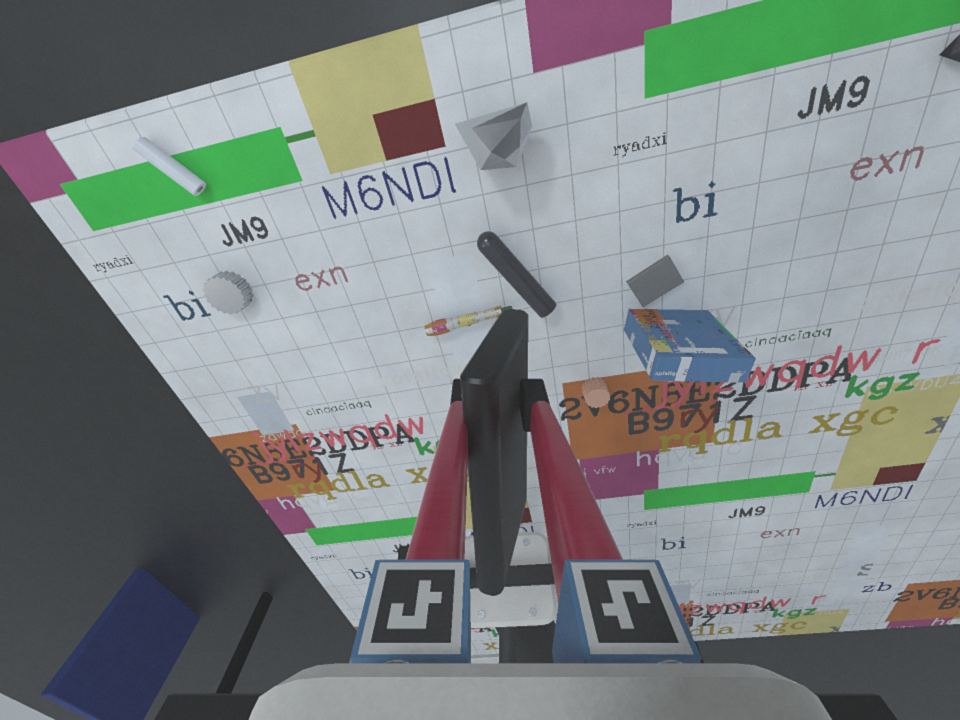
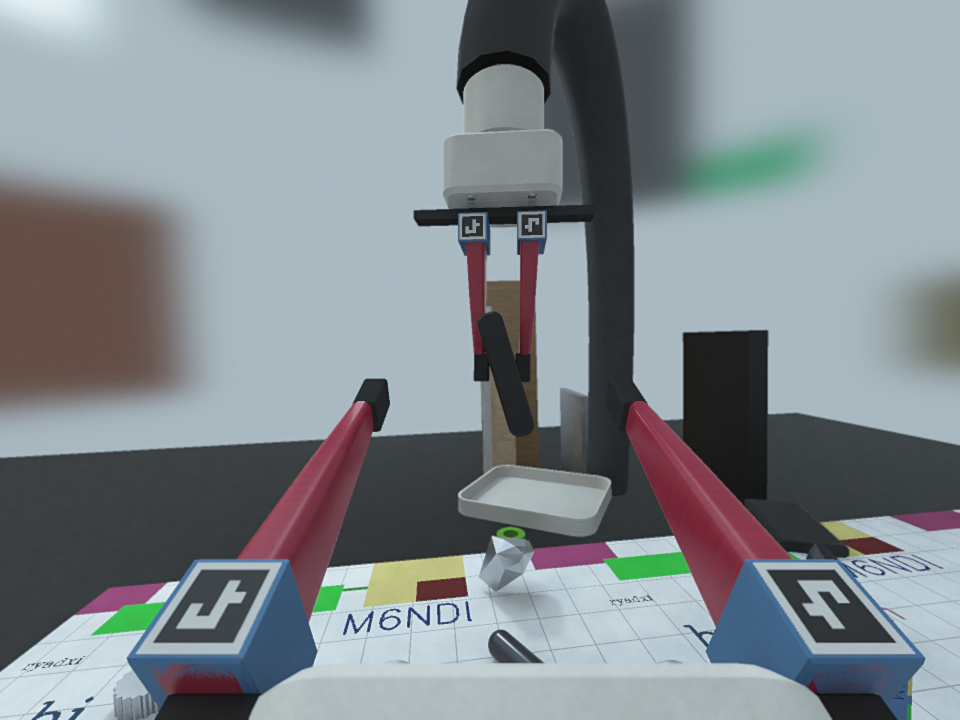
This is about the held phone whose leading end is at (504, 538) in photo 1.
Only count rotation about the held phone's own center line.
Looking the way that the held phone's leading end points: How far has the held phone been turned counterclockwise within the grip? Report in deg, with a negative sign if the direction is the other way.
-16.9
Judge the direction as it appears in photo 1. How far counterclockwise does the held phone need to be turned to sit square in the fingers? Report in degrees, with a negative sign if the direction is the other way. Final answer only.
16.9
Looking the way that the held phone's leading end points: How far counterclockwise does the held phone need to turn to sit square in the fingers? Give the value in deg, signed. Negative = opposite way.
16.9
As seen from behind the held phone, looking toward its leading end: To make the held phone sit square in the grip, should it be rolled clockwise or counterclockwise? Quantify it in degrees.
counterclockwise, 16.9°
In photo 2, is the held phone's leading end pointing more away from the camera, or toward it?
toward
